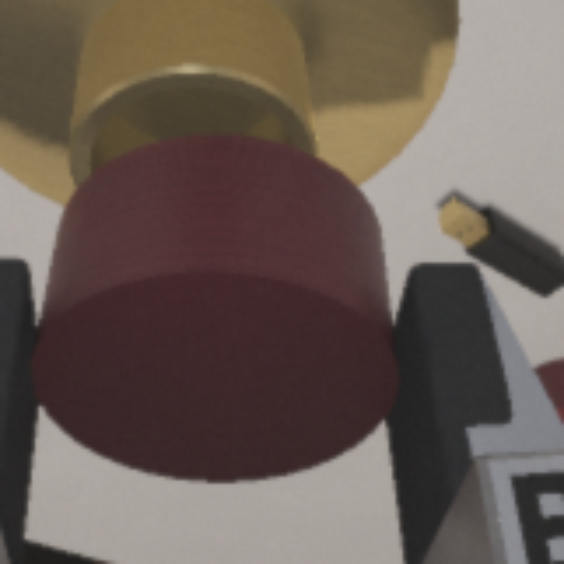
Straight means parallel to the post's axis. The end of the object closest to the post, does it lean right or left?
It leans right.
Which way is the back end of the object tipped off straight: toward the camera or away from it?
The back end is tipped toward the camera.
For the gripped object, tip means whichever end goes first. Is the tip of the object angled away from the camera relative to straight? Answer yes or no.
yes
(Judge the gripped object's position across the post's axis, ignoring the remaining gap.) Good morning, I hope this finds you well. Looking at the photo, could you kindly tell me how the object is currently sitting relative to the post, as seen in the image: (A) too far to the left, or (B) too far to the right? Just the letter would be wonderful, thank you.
B
